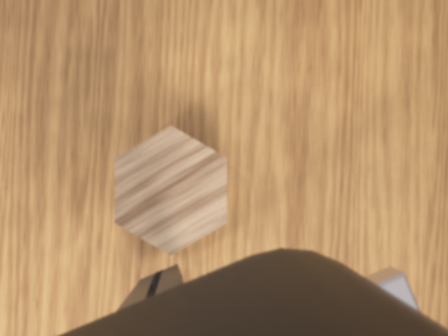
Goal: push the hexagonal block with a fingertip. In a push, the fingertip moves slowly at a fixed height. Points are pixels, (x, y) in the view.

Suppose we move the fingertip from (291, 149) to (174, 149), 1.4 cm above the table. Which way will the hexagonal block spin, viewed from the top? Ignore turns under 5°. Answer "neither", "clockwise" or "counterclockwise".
counterclockwise
